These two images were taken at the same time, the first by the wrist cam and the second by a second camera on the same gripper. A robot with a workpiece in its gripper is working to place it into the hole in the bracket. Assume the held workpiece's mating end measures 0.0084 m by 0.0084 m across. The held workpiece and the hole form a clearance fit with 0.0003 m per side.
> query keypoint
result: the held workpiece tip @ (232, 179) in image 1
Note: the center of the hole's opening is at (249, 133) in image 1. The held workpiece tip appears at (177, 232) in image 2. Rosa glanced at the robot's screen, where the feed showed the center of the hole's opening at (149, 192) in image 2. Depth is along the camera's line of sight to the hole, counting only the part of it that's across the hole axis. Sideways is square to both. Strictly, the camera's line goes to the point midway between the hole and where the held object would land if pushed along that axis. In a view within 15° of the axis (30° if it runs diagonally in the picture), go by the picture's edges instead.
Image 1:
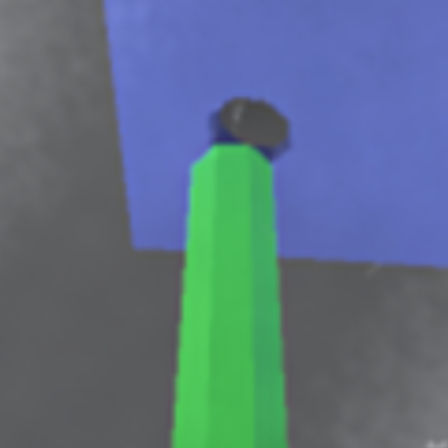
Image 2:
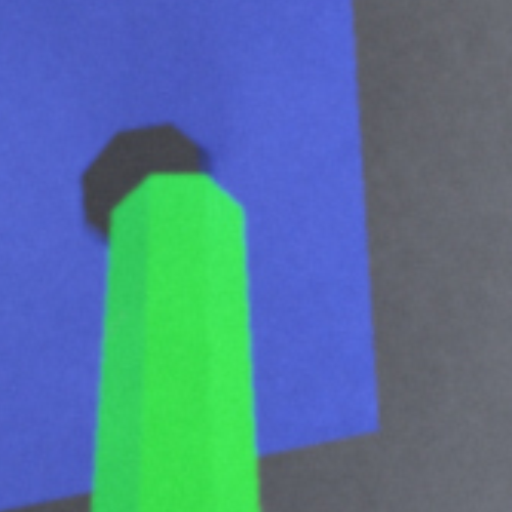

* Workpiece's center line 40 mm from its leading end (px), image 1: (230, 415)
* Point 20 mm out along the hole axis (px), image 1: (204, 246)
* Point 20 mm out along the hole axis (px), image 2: (221, 289)
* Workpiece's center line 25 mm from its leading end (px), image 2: (175, 449)
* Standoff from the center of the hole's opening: 8.8 mm
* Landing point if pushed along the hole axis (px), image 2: (147, 192)
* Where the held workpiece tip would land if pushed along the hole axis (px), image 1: (250, 133)
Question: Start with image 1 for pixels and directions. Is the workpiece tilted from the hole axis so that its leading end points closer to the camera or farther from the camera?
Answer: Farther
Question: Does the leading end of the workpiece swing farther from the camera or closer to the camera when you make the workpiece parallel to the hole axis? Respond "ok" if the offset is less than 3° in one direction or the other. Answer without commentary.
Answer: Closer
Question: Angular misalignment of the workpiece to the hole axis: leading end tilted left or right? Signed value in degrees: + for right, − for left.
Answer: -10
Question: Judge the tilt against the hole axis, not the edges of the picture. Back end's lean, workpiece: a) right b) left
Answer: a
